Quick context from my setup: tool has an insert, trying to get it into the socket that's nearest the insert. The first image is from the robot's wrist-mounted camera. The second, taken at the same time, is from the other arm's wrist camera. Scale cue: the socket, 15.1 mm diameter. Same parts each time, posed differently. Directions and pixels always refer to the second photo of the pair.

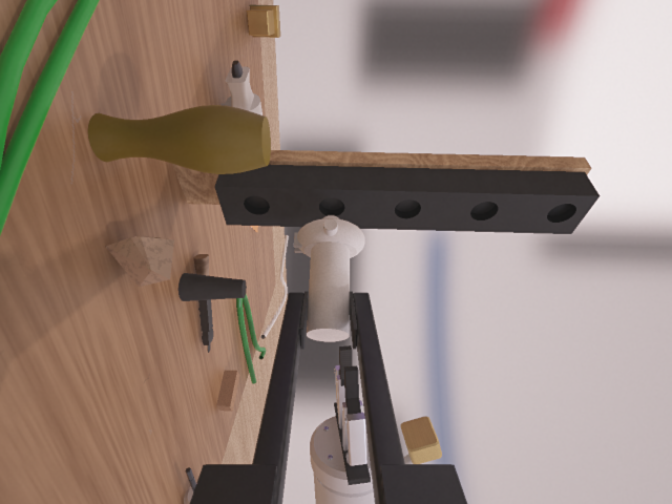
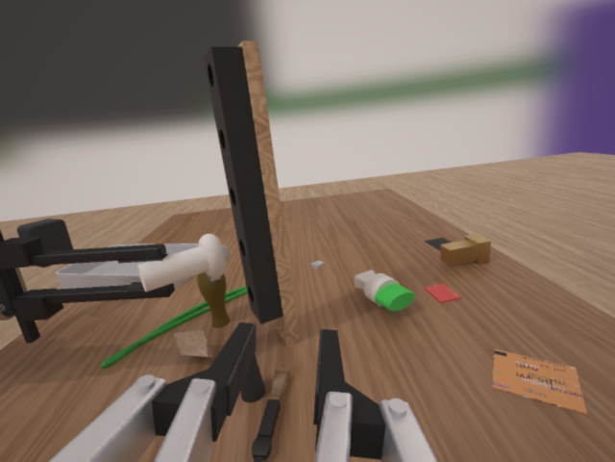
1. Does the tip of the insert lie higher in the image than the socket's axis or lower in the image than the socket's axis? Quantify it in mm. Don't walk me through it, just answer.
higher, 0.6 mm
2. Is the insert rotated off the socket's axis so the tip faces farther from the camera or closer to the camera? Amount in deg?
farther, 9°
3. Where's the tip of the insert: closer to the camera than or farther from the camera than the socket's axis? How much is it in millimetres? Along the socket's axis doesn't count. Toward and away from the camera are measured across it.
farther, 1.5 mm
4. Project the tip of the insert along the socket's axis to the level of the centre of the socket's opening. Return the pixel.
(241, 247)
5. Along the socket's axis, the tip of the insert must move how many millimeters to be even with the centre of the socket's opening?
12.6 mm

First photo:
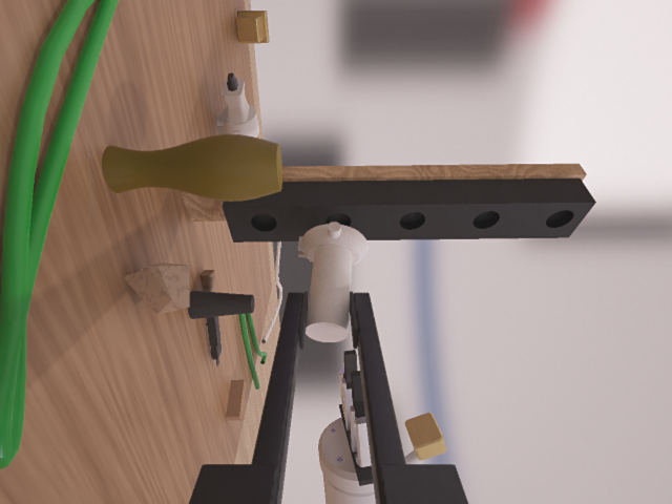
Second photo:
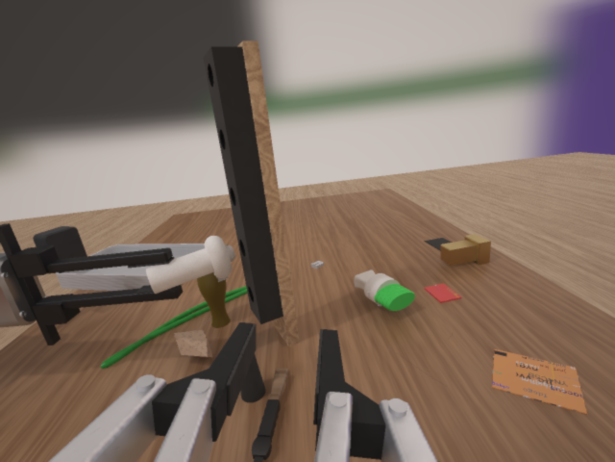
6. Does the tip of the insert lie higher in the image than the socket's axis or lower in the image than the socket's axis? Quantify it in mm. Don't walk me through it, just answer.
lower, 1.0 mm
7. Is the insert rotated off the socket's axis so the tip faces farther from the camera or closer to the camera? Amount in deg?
closer, 2°
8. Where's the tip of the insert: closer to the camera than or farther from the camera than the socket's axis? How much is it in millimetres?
farther, 2.8 mm
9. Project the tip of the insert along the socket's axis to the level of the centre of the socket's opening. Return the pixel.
(242, 249)
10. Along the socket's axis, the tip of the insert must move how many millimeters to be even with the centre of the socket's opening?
7.7 mm
